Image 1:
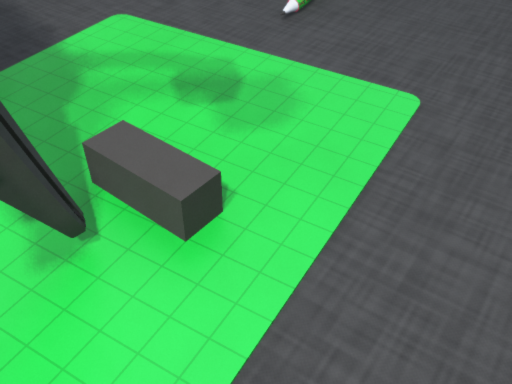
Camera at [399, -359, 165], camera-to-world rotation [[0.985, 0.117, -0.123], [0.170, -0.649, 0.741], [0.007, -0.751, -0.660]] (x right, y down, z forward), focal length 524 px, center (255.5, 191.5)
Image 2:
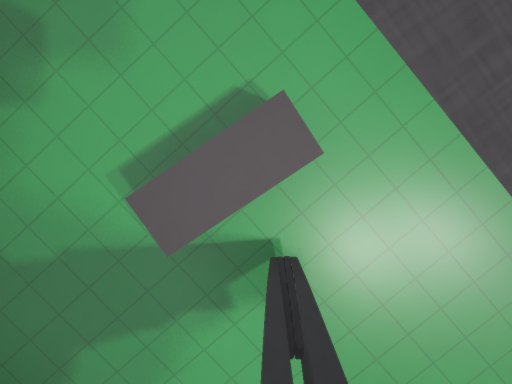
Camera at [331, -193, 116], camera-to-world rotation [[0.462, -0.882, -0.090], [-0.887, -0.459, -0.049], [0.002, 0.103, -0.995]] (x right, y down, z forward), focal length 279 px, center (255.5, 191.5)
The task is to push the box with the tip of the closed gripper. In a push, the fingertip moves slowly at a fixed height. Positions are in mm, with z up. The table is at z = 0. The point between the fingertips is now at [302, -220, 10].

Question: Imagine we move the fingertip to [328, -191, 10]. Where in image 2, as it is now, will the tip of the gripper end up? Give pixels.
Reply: [246, 167]

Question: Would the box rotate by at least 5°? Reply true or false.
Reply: true
